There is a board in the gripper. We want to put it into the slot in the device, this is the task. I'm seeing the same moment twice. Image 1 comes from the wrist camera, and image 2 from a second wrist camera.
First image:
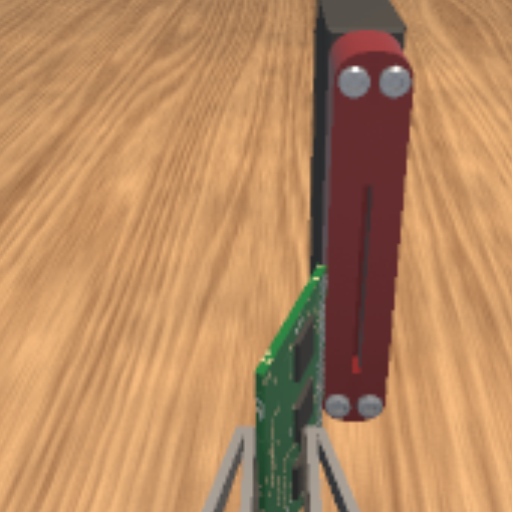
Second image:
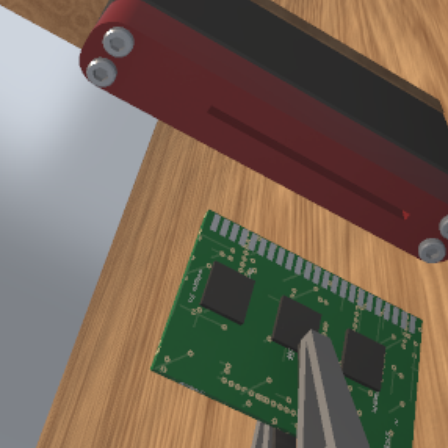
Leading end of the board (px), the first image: (320, 368)
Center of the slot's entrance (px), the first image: (361, 286)
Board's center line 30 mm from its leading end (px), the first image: (264, 483)
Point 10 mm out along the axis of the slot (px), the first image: (366, 314)
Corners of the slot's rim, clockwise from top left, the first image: (363, 185), (372, 185), (360, 373), (351, 372)
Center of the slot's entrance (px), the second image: (311, 165)
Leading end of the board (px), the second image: (317, 267)
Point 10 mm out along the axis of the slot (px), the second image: (312, 191)
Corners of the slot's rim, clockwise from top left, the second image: (212, 105), (409, 214), (403, 220), (207, 113)
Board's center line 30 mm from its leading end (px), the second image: (285, 421)
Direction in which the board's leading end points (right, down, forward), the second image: [0.23, -0.68, 0.70]
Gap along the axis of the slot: 18.0 mm
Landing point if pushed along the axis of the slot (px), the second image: (314, 212)
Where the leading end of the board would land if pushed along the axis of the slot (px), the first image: (315, 312)
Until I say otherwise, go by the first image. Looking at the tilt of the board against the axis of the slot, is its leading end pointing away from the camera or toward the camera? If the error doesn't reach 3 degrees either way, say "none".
Away
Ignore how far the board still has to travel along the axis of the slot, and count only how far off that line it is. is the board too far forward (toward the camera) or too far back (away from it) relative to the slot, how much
too far back, 5.6 mm
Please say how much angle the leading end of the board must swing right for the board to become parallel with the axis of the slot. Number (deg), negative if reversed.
-20
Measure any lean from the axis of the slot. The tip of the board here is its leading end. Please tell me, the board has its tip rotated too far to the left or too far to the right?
Too far to the right.
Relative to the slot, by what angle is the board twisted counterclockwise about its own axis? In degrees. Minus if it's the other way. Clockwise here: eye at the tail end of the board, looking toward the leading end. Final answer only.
0
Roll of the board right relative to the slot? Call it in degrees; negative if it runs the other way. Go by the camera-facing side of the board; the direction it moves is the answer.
0
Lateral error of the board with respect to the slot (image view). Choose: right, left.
Left
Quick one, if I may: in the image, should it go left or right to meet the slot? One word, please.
right
